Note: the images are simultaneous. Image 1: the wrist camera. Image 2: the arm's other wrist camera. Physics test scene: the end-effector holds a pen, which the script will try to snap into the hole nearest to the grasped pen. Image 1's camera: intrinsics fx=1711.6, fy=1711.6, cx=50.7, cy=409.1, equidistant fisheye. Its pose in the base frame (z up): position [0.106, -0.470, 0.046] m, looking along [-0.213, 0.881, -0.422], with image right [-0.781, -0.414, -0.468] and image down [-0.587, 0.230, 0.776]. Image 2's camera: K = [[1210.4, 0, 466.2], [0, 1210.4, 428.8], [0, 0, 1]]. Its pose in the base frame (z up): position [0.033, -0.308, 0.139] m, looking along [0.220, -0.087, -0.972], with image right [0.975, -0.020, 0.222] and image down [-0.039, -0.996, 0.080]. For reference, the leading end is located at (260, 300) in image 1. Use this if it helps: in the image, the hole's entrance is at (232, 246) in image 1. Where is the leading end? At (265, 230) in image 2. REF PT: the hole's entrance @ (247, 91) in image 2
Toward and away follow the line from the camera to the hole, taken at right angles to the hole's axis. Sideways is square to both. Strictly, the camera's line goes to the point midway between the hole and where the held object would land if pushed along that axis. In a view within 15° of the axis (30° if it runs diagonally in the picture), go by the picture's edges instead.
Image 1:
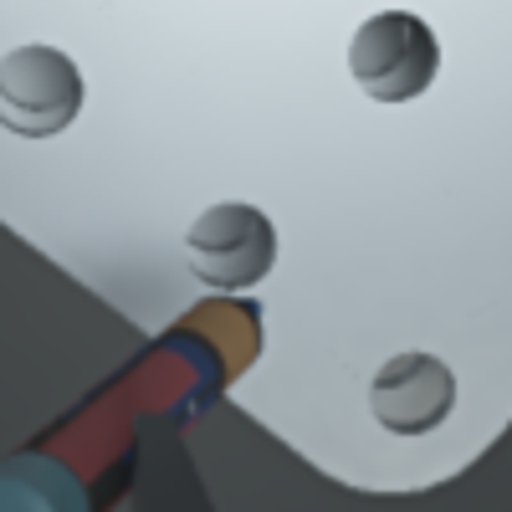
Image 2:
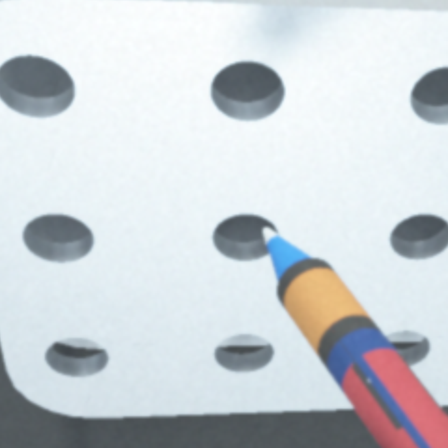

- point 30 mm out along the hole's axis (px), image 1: (254, 303)
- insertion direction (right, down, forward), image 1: [0.00, -0.34, 0.94]
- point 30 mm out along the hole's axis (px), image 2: (258, 205)
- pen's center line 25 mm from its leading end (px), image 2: (325, 311)
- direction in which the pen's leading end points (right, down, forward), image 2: [-0.48, -0.61, 0.63]
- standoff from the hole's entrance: 35 mm
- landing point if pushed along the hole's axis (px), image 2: (253, 98)
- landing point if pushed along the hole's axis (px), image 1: (232, 235)
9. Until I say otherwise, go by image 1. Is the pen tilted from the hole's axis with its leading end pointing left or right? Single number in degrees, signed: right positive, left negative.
19
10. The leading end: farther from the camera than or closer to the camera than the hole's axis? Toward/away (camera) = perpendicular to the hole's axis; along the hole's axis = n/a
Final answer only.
closer
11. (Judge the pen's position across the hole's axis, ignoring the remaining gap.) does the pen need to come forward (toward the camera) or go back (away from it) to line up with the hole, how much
back, 2 mm
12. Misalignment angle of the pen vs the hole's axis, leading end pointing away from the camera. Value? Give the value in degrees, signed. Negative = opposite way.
10
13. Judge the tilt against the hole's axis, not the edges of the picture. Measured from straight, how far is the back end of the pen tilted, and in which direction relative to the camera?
10°, toward the camera
